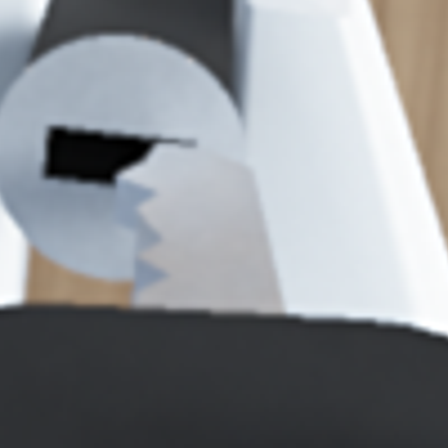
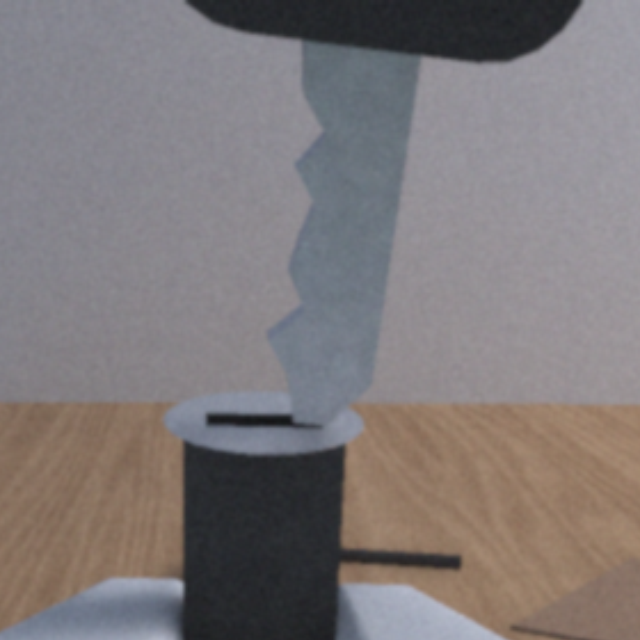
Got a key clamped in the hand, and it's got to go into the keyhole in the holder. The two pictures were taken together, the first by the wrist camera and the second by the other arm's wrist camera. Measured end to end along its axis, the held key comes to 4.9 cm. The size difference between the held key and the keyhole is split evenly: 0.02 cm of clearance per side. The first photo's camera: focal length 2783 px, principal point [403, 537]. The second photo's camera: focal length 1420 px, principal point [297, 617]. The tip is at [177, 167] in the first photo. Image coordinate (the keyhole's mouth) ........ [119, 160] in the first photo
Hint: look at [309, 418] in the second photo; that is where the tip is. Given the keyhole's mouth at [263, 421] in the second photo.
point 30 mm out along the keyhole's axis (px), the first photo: [80, 400]
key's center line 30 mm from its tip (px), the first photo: [216, 413]
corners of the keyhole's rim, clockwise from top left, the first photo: [46, 123], [196, 141], [190, 195], [42, 178]
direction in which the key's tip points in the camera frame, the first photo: [-0.13, -0.46, 0.88]
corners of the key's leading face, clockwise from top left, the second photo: [291, 410], [323, 414], [327, 425], [294, 422]
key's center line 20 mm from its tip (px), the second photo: [351, 100]
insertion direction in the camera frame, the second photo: [-0.03, 0.90, 0.43]
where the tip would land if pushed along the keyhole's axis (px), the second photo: [309, 421]
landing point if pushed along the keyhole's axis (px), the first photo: [177, 165]
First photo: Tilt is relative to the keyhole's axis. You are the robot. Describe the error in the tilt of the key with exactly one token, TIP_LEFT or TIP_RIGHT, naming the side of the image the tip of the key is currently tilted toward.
TIP_LEFT
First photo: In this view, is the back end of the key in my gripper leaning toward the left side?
No
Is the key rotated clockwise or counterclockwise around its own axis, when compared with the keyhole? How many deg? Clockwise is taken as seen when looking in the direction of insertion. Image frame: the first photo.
counterclockwise, 2°
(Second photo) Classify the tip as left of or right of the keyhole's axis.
right
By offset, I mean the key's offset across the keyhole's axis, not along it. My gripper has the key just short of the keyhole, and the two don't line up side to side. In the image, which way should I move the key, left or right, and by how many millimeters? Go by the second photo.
Left, 3 mm
